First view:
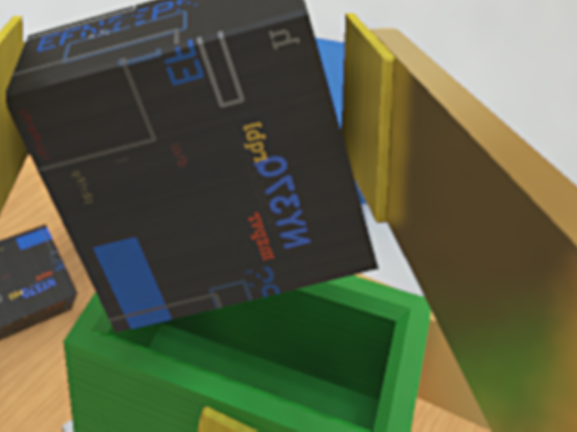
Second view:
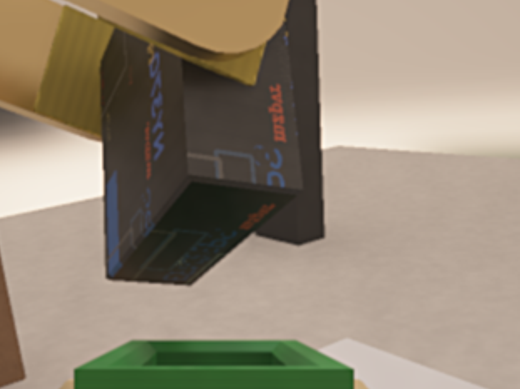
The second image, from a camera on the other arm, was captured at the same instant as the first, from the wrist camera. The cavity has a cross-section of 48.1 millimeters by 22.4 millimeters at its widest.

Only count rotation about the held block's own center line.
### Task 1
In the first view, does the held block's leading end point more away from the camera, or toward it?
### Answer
away
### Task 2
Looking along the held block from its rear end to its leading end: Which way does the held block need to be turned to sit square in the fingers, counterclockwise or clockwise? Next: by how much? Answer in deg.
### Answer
counterclockwise, 1°
